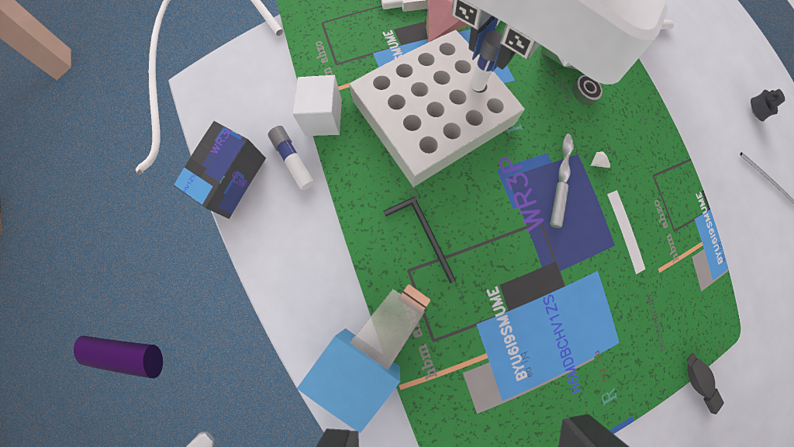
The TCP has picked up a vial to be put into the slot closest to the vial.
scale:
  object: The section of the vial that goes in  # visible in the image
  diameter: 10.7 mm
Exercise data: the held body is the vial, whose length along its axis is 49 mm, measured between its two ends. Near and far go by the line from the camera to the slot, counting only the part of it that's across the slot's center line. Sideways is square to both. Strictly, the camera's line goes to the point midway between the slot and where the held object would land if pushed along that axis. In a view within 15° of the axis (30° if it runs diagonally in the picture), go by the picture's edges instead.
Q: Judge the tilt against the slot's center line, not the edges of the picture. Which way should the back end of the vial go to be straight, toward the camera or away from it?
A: Toward the camera, by 3°.

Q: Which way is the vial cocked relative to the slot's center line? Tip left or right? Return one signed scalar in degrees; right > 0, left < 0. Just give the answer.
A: -1

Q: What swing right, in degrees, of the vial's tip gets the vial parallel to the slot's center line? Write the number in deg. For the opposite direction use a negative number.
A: 1

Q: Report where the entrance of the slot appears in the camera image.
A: [478, 85]

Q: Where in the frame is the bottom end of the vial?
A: [477, 85]

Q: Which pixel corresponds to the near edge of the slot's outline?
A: [476, 92]

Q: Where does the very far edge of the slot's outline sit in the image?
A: [481, 79]

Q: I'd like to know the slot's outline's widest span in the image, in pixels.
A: 17 px

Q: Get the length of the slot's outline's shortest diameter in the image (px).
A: 14 px

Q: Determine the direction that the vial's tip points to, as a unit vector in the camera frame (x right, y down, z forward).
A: [-0.04, 0.21, 0.98]

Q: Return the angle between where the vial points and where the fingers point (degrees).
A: 4°

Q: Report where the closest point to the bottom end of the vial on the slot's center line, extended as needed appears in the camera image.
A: [479, 85]

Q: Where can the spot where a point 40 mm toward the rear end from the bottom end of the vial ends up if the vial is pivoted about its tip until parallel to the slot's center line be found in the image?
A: [489, 50]

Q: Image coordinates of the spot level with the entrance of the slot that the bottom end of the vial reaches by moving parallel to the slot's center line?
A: [476, 85]

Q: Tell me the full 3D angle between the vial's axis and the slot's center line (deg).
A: 3°
